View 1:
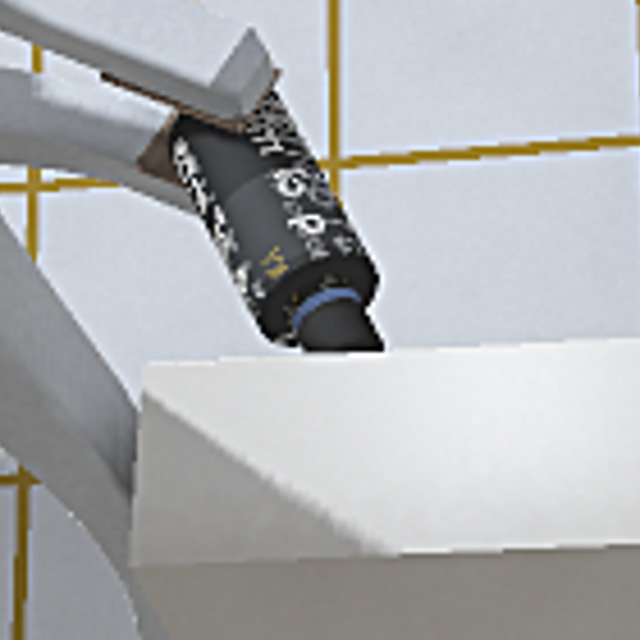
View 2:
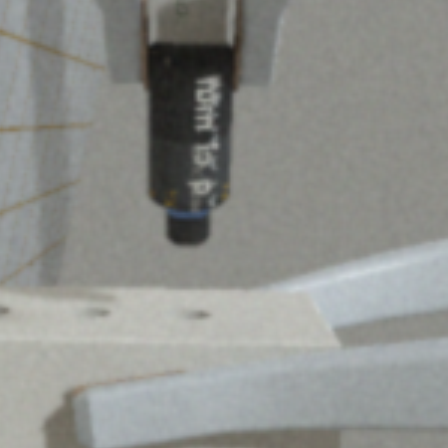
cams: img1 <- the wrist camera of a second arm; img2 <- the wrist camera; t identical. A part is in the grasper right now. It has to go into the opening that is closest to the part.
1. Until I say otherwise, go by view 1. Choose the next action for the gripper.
Swing the part's tail end 24° right and 3° towards the camera, pivoting on its tip. Shift the part 3.3 mm right. Then slide it straight in.
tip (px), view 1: [352, 364]
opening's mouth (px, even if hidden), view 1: [392, 484]
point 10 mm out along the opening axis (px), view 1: [392, 378]
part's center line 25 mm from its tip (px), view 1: [239, 154]
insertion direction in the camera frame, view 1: [0.01, 0.92, -0.38]
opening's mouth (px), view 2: [186, 314]
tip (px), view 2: [187, 235]
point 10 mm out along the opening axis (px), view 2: [188, 244]
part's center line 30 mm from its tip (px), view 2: [191, 35]
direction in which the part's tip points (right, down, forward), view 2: [-0.02, 0.92, 0.39]
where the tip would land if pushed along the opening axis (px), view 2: [186, 319]
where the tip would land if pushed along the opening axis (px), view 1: [351, 487]

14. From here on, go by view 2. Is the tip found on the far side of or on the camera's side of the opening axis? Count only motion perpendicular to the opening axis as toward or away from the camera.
camera's side

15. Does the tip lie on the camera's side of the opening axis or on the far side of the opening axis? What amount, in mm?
camera's side, 3.4 mm

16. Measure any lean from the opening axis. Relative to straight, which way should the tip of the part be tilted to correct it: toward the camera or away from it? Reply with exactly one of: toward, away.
toward
